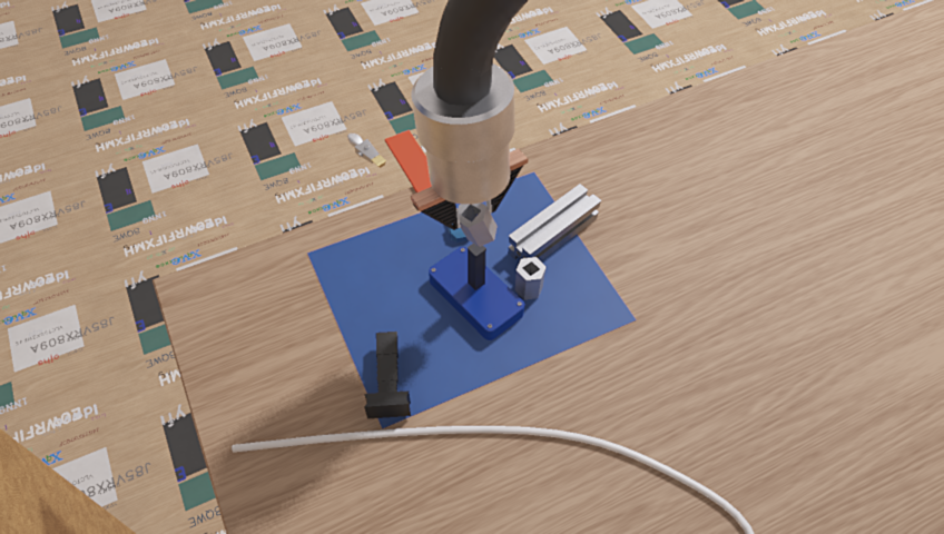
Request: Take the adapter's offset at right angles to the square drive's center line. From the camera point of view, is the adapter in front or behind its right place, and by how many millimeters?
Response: In front, 2.3 mm
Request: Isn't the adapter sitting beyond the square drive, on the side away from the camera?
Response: No
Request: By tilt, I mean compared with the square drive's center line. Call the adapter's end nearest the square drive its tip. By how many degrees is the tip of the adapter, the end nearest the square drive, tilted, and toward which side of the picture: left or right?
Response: 16° to the right
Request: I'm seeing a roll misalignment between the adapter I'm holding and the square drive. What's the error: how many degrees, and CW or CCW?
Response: 7° CCW
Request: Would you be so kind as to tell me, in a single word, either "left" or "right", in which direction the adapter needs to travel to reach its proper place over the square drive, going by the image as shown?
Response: left
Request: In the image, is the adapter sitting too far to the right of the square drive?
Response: Yes
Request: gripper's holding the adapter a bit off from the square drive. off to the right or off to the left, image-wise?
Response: to the right
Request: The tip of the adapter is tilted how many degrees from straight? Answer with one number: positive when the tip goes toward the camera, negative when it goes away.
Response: -8°
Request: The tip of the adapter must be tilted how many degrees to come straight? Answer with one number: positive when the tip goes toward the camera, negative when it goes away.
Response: +8°
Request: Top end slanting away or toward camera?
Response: toward
